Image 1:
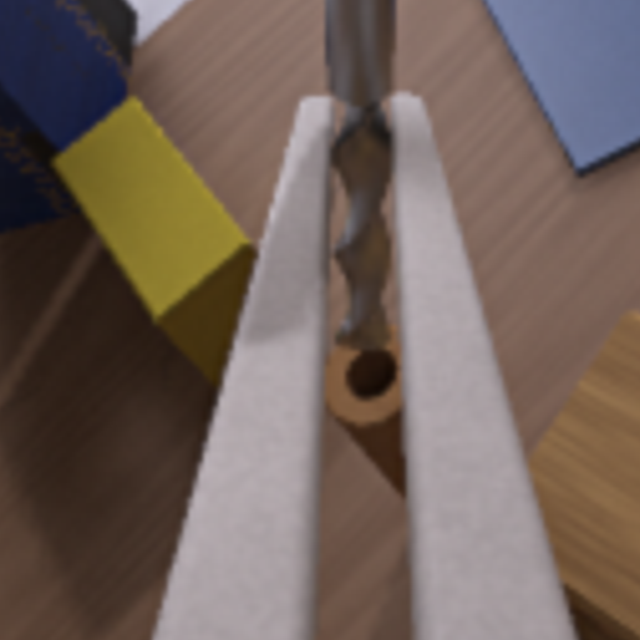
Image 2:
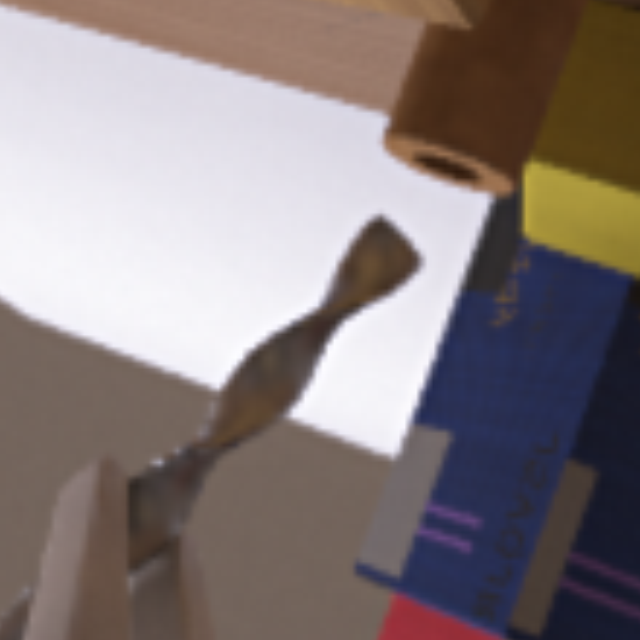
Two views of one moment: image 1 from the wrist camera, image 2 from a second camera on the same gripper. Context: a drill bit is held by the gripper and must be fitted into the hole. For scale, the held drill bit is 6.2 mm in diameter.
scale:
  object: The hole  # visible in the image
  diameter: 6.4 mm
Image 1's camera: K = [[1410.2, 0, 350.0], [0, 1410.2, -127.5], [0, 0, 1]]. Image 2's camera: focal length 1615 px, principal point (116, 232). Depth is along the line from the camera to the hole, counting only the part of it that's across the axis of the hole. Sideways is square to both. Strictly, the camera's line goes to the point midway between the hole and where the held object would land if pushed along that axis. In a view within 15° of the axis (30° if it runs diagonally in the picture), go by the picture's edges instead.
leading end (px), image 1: (362, 339)
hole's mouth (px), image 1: (371, 373)
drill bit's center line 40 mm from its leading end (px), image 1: (360, 92)
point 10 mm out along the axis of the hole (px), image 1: (337, 329)
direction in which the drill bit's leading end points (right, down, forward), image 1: [0.01, 0.78, 0.63]
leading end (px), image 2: (401, 238)
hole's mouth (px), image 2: (447, 167)
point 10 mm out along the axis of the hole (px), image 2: (408, 273)
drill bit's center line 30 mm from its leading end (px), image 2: (166, 494)
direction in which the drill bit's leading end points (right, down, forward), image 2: [0.68, -0.71, 0.18]
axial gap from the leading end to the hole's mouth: 7.5 mm
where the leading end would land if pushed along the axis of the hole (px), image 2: (431, 158)
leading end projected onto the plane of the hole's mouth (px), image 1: (387, 372)

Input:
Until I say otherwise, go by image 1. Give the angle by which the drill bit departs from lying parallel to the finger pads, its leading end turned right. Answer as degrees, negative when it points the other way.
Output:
0

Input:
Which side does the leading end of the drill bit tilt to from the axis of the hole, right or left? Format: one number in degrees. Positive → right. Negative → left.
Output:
-20

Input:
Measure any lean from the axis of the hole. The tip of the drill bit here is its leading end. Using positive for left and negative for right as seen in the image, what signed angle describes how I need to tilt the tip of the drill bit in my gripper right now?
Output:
-20°

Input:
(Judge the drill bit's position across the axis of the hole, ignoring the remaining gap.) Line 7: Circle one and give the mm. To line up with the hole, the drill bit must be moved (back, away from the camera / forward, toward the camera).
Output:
Back, away from the camera, 1.3 mm

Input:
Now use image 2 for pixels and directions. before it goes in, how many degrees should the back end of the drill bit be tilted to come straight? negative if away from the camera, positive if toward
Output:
-8°

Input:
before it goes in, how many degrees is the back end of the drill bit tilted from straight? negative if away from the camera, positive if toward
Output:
+8°

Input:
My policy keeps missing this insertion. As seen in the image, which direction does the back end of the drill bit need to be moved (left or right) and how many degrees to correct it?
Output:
Right, 21 degrees
